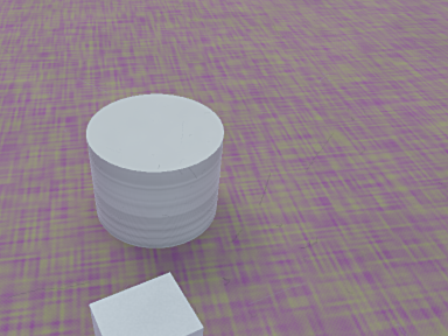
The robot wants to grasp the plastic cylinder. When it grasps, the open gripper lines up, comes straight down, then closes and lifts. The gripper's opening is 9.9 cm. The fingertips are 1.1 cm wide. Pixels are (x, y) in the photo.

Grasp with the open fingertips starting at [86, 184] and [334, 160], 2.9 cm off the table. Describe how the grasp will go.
It slips out as the fingers close.
